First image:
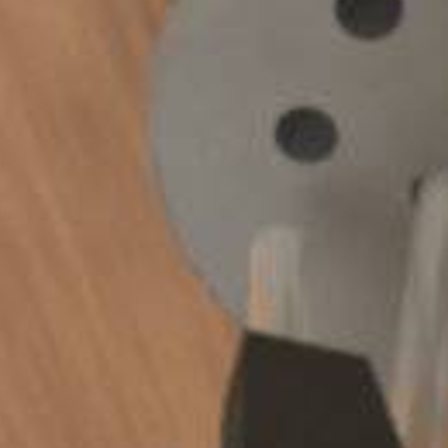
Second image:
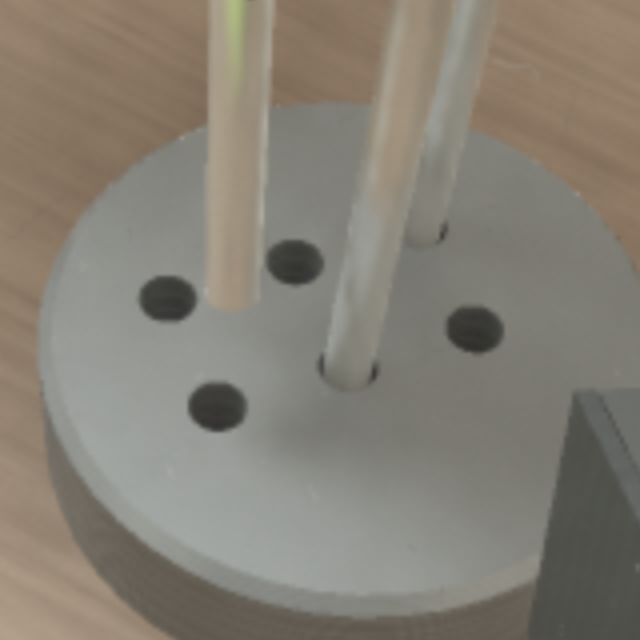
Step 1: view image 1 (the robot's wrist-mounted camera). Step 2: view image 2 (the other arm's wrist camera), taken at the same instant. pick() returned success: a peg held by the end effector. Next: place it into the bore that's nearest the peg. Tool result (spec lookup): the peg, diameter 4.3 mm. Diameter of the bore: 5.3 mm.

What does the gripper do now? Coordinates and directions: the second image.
Tilt the peg's tail end 2.7° right and 12.5° toward the camera, pivoting on its tip. Shift the peg 0.5 mm away from the camera. Then guide it straight in.
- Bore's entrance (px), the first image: (306, 135)
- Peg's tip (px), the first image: (280, 252)
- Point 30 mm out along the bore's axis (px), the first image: (255, 369)
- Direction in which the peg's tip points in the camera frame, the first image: [0.00, -0.54, 0.84]
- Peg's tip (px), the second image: (232, 293)
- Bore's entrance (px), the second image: (217, 406)
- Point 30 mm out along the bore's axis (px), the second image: (239, 148)
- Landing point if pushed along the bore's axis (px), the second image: (221, 411)
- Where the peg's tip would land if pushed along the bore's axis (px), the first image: (304, 142)
